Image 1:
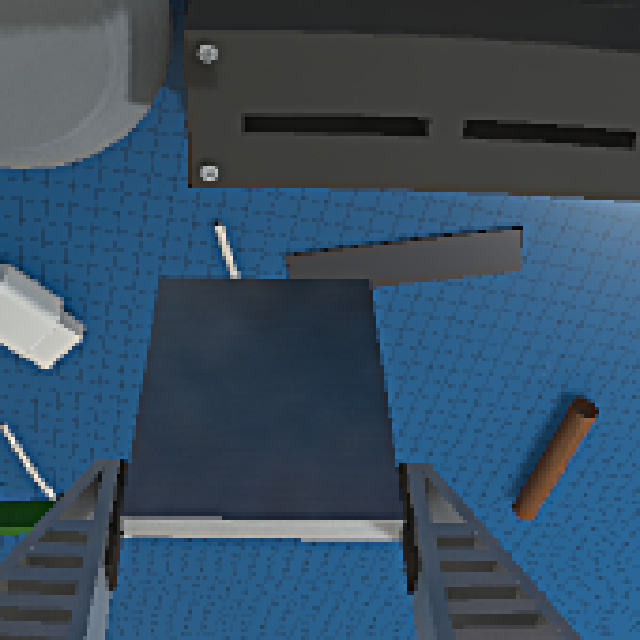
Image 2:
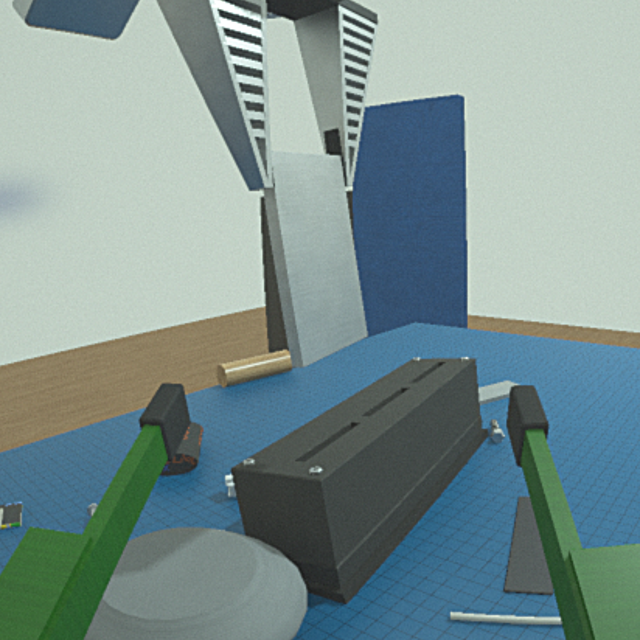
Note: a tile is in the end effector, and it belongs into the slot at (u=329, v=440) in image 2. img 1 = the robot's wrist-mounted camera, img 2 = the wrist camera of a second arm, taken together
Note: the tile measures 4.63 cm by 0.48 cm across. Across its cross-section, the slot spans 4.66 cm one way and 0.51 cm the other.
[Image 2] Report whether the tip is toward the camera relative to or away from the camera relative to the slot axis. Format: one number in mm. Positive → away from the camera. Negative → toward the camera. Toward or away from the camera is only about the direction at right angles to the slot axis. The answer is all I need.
-25.4
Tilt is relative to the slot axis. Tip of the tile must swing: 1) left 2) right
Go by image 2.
1
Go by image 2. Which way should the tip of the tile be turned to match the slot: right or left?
Left
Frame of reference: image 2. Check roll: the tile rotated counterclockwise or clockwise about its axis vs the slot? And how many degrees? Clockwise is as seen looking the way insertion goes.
0°
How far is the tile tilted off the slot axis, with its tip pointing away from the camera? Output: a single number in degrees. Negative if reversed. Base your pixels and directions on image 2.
0
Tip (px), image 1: x=265, y=286
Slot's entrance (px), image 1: x=336, y=124
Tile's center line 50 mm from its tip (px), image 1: x=263, y=437
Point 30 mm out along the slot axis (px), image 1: x=345, y=181
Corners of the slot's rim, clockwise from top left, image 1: x=241, y=114, x=429, y=118, x=427, y=136, x=241, y=132
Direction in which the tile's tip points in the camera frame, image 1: [0.01, -0.65, 0.76]
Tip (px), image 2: x=333, y=351
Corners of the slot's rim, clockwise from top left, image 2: x=293, y=460, x=350, y=422, x=360, y=422, x=304, y=461
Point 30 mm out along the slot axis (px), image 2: x=319, y=372
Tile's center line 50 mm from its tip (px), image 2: x=311, y=215
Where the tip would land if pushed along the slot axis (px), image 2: x=348, y=459
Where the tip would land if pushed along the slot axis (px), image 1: x=264, y=191
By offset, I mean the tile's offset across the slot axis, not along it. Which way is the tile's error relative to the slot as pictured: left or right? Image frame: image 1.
Left
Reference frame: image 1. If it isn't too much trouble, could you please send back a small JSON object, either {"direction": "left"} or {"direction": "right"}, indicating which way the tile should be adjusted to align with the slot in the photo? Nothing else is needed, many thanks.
{"direction": "right"}
